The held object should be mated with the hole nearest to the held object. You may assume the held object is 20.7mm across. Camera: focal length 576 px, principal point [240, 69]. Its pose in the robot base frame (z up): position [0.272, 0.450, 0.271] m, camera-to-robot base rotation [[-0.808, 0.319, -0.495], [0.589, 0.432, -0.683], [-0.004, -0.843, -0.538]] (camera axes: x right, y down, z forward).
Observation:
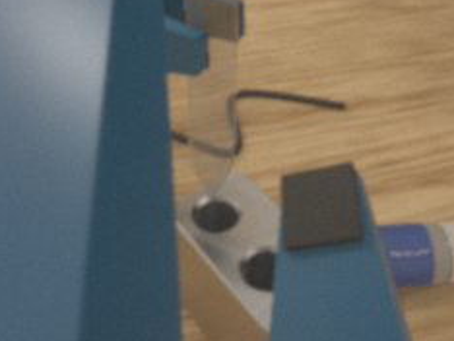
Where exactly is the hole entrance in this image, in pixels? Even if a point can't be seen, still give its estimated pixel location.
[216, 213]

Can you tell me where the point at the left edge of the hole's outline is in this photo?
[194, 214]

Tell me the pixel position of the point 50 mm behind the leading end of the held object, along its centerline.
[212, 100]

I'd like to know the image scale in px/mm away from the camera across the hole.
1.6

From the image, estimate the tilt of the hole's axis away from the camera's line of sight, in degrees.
43 degrees

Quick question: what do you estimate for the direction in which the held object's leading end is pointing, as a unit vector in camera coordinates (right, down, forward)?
[-0.02, 0.89, 0.45]

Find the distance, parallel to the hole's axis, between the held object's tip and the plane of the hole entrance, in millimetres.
13.0 mm

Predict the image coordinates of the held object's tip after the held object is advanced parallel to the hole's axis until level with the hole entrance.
[213, 212]

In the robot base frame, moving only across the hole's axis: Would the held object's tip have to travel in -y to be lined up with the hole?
no

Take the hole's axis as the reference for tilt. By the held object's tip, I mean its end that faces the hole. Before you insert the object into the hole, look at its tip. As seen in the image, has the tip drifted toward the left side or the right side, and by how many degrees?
The left side, 2 degrees

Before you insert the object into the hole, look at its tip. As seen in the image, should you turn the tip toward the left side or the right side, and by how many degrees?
The right side, 2 degrees

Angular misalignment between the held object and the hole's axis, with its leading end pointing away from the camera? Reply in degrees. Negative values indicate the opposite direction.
-5

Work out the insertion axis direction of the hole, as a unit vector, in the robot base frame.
[0.00, 0.00, -1.00]

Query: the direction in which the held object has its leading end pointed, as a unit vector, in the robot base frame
[0.08, 0.06, -1.00]
